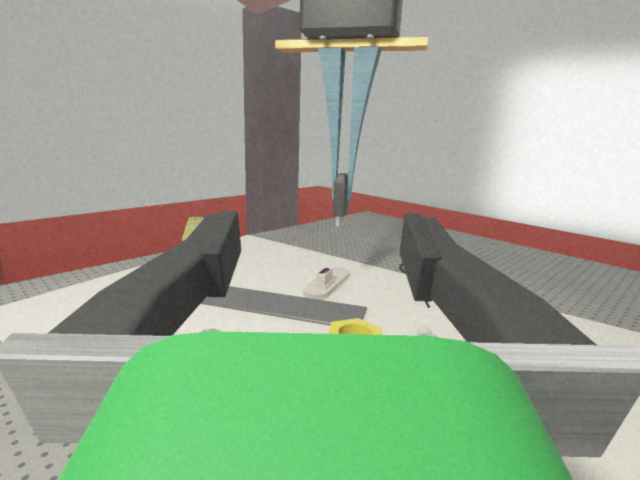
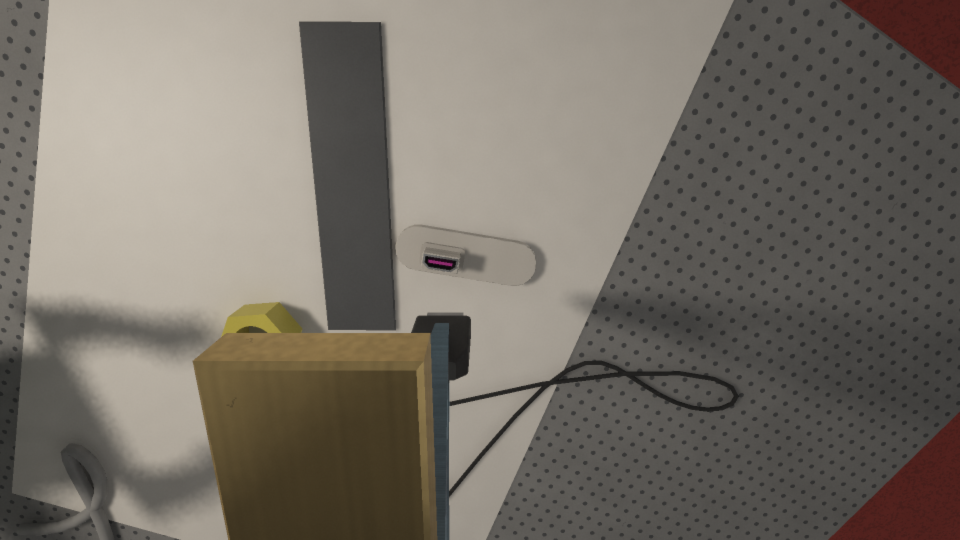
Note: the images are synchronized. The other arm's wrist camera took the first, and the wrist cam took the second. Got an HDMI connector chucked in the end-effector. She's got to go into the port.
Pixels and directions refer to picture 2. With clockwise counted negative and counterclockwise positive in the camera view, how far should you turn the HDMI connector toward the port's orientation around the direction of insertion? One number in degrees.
-9°
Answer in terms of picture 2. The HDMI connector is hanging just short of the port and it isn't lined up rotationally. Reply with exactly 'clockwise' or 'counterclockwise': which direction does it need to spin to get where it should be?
clockwise
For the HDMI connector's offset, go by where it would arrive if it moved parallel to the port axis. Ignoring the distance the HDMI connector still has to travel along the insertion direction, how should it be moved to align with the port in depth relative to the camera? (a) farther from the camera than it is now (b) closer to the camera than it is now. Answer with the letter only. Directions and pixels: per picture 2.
b
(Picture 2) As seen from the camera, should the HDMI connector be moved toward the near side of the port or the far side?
near
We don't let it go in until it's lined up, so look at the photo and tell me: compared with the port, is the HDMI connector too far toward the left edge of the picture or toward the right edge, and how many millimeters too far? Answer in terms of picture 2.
Toward the right edge, 8.2 mm
